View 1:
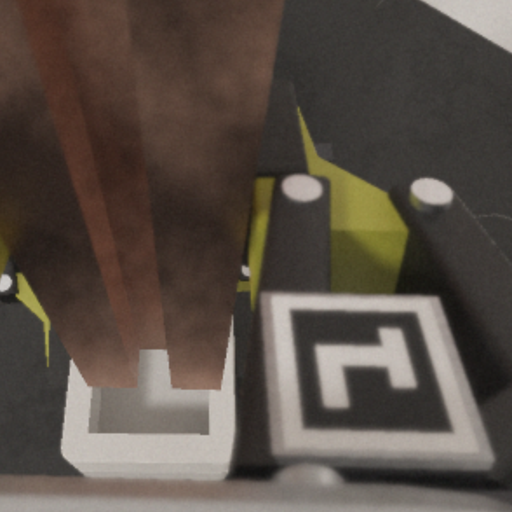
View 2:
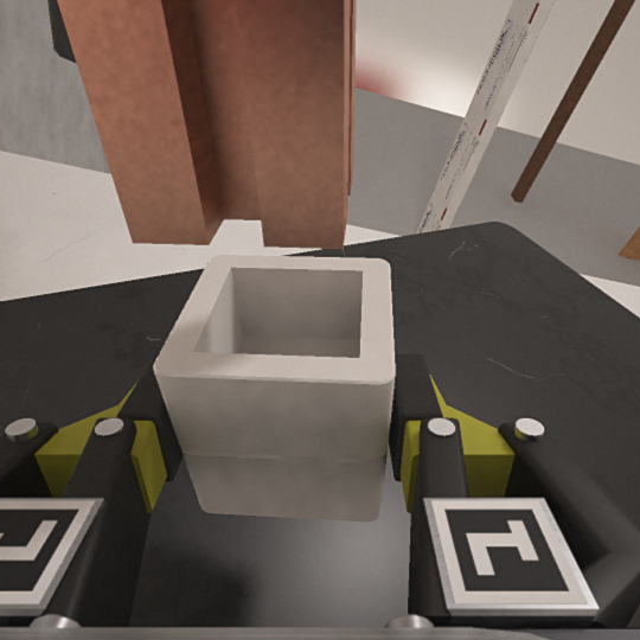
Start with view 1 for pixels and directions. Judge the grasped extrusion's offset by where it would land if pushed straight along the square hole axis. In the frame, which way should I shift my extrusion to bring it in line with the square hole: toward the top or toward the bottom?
bottom
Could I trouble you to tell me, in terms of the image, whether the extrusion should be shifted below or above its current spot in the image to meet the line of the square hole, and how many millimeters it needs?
Below, 5.5 mm
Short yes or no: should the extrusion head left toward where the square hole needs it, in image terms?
Yes
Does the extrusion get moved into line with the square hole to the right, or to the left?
left
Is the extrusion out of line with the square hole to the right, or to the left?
right
